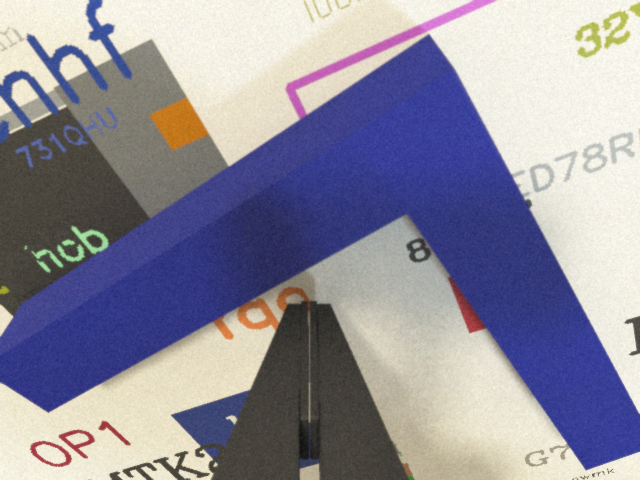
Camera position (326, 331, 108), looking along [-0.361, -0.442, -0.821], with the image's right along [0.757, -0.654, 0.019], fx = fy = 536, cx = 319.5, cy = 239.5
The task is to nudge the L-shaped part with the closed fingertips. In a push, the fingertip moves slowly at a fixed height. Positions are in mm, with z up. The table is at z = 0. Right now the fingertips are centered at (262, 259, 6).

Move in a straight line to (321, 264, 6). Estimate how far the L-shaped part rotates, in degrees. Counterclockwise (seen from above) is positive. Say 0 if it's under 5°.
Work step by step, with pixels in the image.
The push goes from (309, 320) to (497, 172).
In the image, it goes mostly right.
The center of mass is at (373, 281). Projected to the push's height, it's at (371, 267).
The push's line passes through the center of mass.
Pushing right, through the center of mass, slides it with almost no turn.
Answer: 0

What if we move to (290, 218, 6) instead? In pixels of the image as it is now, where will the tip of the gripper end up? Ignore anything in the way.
(481, 351)

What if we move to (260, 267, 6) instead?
(279, 307)
